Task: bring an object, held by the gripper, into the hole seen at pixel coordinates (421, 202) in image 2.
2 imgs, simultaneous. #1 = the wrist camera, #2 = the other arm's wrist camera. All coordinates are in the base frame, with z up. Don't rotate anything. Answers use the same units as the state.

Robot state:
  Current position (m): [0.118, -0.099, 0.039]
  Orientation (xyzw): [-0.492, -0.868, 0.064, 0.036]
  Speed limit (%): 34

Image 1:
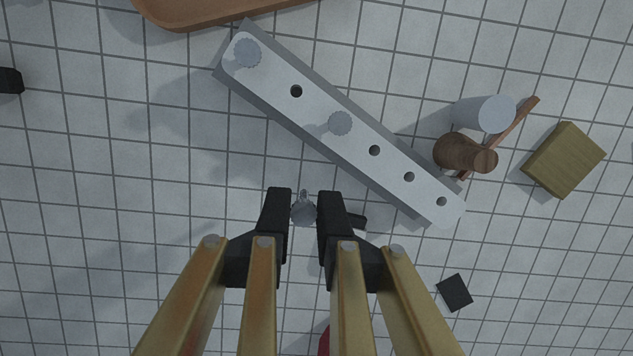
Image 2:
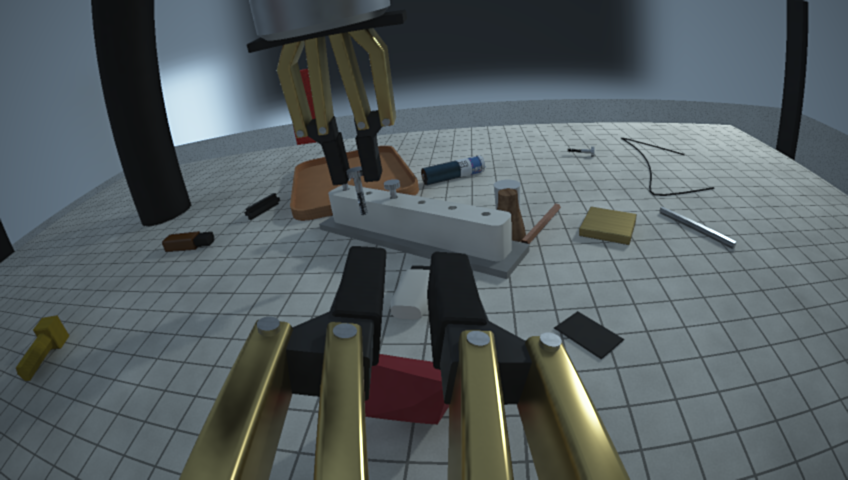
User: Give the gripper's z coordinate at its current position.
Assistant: 0.039 m

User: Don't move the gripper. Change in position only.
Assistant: [0.000, 0.000, 0.000]
